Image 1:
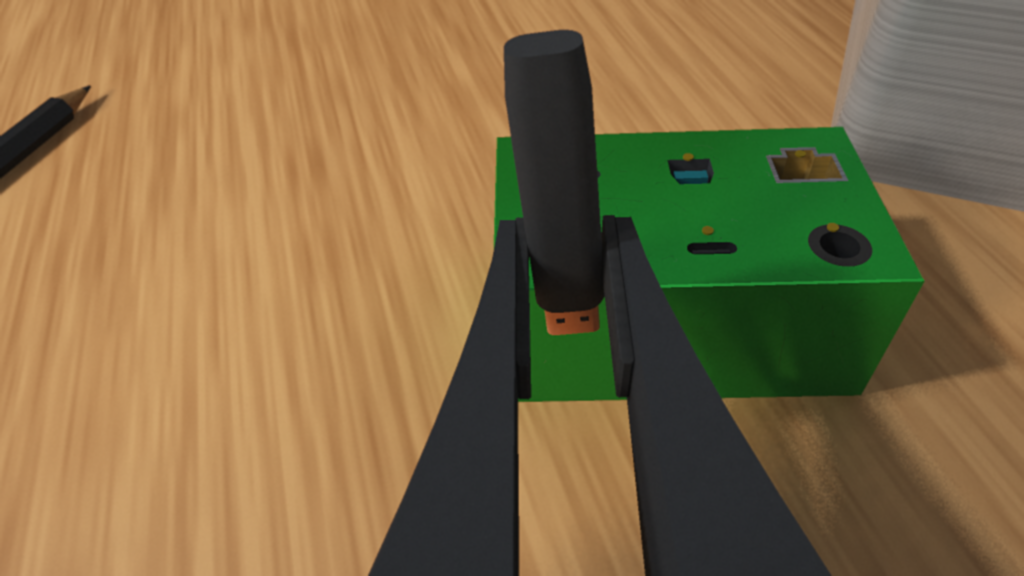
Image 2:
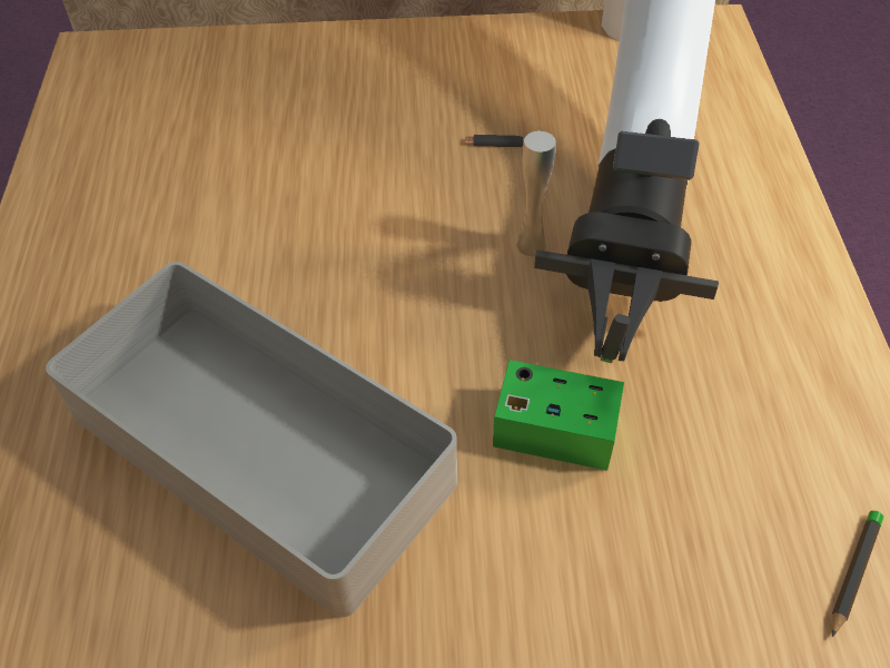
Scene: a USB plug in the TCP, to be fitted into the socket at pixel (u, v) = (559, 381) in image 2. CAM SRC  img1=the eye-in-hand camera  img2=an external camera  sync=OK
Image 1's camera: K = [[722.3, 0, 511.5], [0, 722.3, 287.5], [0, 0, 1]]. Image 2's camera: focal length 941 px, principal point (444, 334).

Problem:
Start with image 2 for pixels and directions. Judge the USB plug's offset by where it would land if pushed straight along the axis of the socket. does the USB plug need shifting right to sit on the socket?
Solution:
no
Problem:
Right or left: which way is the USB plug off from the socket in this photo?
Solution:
It's off to the right.
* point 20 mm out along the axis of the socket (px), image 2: (562, 361)
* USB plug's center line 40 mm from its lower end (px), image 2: (620, 325)
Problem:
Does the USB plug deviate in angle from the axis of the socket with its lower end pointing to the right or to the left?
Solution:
left
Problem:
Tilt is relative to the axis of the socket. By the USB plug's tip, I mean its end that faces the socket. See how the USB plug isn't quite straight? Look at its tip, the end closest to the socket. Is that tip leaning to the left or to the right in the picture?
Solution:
Left
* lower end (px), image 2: (606, 360)
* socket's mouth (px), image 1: (711, 248)
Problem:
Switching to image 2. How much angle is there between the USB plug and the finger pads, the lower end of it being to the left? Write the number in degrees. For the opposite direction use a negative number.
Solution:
+5
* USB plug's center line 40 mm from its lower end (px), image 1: (549, 99)
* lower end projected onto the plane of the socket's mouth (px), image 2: (605, 363)
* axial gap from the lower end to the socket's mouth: 0.003 m
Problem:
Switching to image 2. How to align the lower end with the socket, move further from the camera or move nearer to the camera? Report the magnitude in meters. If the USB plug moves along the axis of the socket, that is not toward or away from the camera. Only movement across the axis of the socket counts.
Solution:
nearer, 0.020 m
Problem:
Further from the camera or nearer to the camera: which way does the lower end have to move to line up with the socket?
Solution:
nearer
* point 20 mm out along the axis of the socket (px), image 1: (732, 156)
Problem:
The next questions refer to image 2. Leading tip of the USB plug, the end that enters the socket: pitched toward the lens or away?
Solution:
Away
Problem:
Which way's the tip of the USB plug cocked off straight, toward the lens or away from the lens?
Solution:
Away
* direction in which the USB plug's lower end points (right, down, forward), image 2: [-0.06, 0.54, 0.84]
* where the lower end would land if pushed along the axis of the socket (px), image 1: (573, 340)
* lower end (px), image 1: (573, 328)
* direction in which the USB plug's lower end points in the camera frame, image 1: [0.13, 0.72, 0.68]
